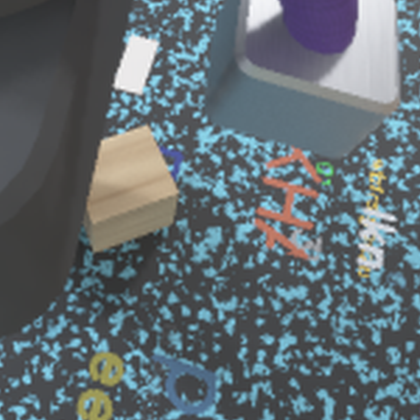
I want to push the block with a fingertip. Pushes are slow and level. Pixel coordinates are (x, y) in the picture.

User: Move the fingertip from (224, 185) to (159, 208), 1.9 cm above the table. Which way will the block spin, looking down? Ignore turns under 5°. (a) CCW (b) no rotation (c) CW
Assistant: c
